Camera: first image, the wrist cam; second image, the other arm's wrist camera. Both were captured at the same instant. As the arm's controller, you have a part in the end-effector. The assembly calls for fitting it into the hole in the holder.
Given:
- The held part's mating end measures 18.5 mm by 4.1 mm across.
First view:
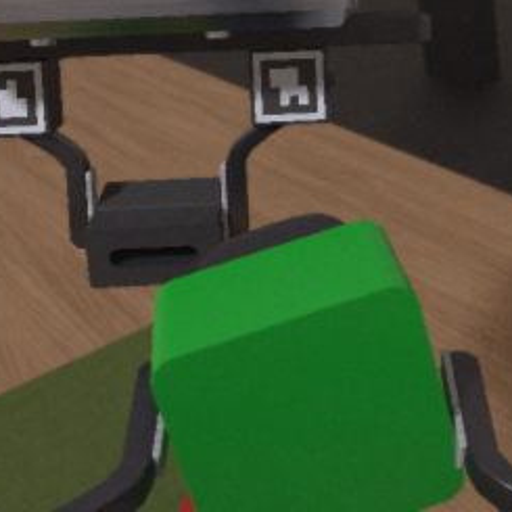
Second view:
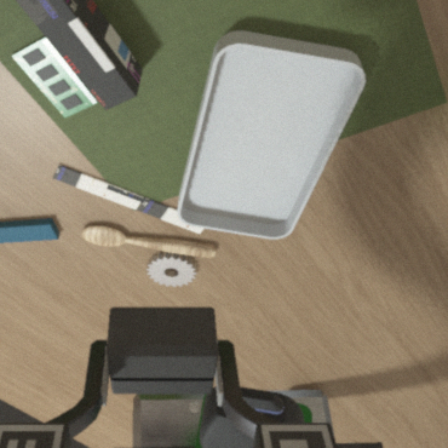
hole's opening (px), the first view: (153,256)
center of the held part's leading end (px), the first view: (270,230)
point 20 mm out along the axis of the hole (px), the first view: (138,313)
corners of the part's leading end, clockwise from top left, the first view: (238,234), (298,215), (301,227), (242,246)
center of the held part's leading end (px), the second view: (250,393)
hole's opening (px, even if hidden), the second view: (162,369)
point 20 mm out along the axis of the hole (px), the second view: (162,399)
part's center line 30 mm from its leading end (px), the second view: (252,437)
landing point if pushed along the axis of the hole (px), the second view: (251,390)
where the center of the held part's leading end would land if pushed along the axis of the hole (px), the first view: (270,226)

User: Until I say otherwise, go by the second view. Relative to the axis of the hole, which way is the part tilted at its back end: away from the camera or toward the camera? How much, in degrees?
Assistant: toward, 1.1 degrees

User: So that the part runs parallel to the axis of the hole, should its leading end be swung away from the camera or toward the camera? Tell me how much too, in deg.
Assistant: toward, 1.1 degrees

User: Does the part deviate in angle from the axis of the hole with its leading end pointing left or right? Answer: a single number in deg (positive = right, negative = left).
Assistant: -7.6

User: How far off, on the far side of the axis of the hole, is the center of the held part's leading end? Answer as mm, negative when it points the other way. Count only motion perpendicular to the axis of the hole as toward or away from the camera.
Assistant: -1.1

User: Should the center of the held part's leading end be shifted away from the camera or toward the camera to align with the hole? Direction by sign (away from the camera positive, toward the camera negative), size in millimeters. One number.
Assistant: 1.1

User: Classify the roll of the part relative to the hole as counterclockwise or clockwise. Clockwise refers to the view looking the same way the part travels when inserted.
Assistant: counterclockwise

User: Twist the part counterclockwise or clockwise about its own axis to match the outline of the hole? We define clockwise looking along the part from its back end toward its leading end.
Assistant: clockwise

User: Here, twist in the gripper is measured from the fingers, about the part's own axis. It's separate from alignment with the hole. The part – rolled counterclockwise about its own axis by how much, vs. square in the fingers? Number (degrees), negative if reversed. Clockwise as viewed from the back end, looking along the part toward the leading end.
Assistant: 14.0
